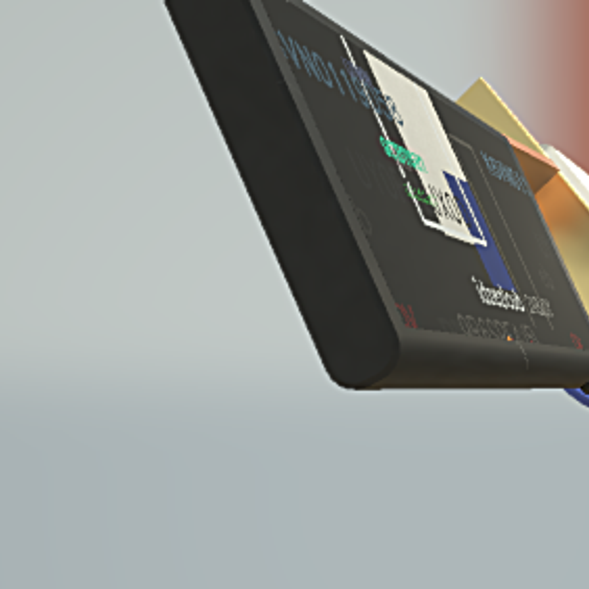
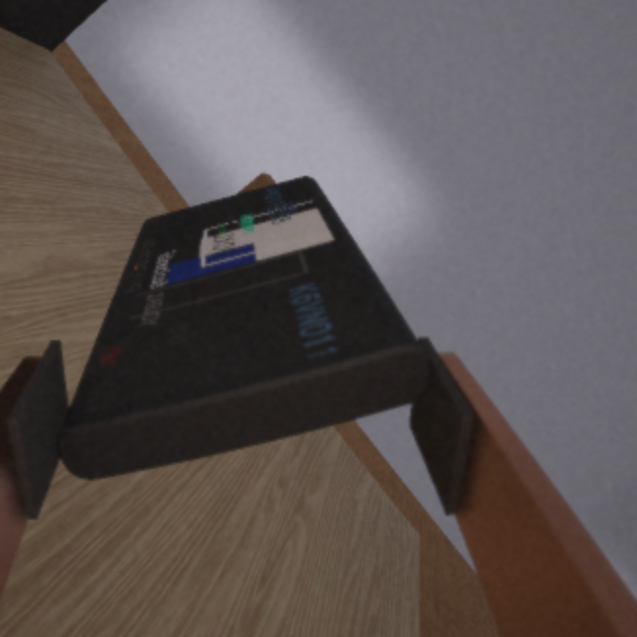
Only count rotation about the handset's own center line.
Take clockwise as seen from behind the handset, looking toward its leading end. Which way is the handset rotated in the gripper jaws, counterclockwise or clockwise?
counterclockwise
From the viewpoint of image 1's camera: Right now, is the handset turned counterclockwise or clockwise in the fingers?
clockwise
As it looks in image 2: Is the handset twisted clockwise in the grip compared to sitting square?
no
